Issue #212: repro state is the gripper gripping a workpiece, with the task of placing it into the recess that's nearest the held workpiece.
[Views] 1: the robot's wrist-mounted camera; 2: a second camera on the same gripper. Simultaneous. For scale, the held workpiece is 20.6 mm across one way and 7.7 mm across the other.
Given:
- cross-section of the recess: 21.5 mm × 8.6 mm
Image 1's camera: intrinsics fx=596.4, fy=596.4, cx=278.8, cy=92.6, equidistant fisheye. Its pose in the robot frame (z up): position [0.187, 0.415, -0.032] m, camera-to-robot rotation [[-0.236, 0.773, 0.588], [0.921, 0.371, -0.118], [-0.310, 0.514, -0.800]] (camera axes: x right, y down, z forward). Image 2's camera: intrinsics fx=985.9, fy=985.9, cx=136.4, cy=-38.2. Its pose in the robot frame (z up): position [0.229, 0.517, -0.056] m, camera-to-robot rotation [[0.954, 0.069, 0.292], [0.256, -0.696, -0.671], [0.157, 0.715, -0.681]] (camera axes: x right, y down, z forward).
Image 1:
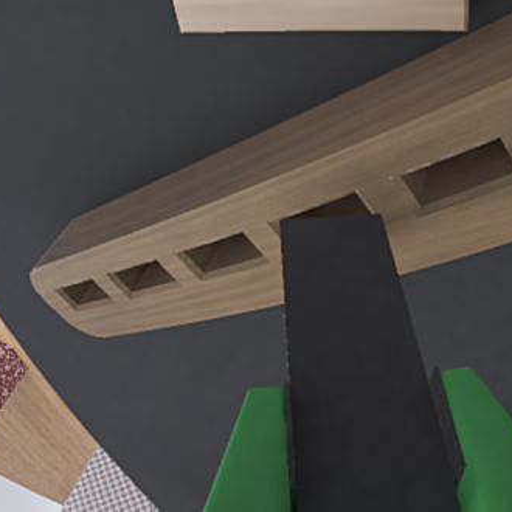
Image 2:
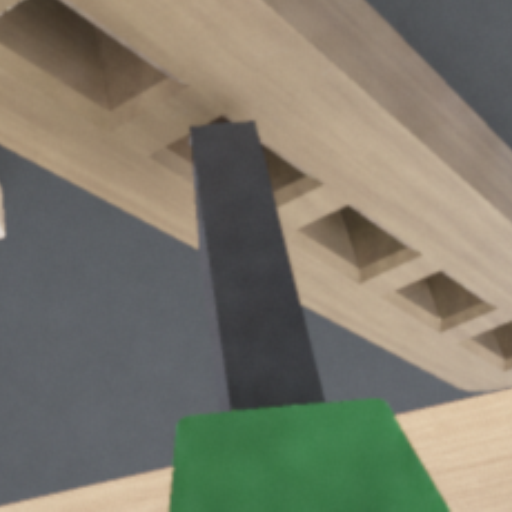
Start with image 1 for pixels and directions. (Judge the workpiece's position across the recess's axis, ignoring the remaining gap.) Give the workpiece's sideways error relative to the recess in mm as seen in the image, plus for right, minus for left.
+2 mm

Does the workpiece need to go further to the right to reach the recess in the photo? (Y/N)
N

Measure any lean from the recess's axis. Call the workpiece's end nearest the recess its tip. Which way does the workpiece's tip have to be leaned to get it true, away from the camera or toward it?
Toward

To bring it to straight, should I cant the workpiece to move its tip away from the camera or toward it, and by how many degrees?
Tip toward the camera, 10.8°

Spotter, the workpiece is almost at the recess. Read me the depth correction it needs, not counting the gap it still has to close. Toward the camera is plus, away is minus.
-3 mm

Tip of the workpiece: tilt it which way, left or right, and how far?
18.4° to the right

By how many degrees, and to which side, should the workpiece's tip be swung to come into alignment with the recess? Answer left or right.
18.4 degrees, right

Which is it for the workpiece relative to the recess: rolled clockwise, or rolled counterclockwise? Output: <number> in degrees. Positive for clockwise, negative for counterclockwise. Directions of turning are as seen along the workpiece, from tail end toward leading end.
34.1

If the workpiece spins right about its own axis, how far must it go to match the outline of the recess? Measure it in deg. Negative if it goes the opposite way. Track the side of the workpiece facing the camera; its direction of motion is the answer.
-34.1

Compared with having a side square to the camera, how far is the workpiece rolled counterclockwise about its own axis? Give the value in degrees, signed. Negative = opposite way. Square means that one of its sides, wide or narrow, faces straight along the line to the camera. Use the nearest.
-7.6
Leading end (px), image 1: [330, 231]
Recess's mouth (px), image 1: [323, 225]
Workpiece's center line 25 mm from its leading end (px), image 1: [345, 321]
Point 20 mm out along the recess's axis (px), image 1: [296, 295]
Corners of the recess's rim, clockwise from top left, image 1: [274, 224], [354, 196], [376, 225], [296, 250]
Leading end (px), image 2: [226, 192]
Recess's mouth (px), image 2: [240, 170]
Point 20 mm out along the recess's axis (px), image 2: [281, 324]
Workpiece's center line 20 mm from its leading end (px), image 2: [249, 319]
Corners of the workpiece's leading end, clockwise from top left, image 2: [189, 125], [255, 119], [260, 254], [199, 260]
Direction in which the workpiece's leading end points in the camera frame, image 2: [-0.04, -0.44, 0.90]
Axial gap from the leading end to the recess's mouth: 4 mm
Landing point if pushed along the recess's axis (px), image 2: [219, 163]
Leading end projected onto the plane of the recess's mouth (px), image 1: [335, 218]

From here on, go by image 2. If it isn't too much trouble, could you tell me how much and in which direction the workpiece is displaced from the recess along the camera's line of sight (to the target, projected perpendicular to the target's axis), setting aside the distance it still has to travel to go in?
3 mm toward the camera

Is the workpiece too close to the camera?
Yes.

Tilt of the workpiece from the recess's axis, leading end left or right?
Right
